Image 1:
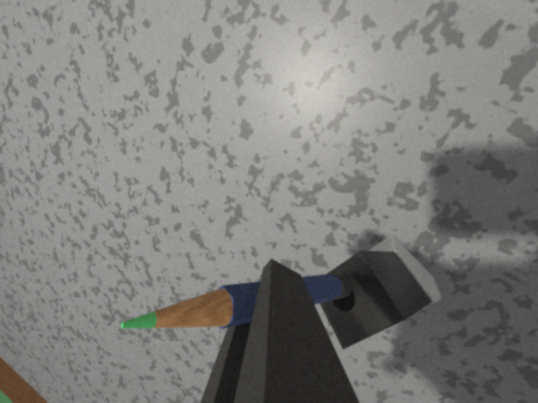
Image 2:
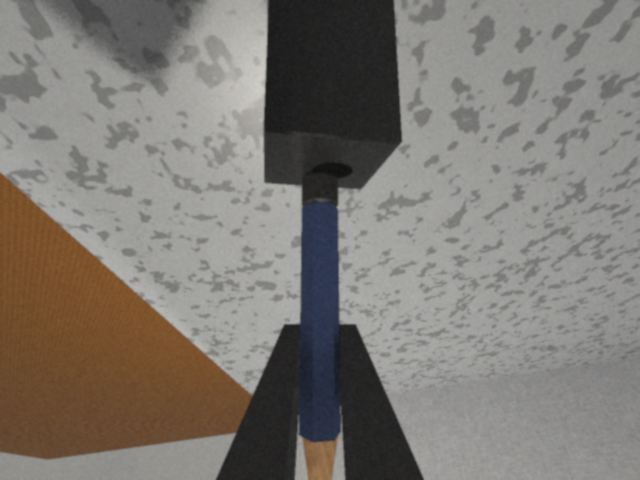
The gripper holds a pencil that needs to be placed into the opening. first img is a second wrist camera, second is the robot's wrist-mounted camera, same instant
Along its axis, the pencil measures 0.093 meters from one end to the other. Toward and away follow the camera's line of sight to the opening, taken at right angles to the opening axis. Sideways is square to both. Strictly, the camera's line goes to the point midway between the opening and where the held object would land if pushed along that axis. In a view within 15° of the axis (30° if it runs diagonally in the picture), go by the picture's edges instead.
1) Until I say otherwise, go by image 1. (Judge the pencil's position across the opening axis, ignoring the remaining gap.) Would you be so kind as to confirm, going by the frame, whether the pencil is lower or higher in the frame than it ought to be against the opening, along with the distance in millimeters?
Higher, 5.5 mm

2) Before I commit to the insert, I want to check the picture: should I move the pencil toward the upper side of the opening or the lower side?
Move it toward the lower side in the picture.
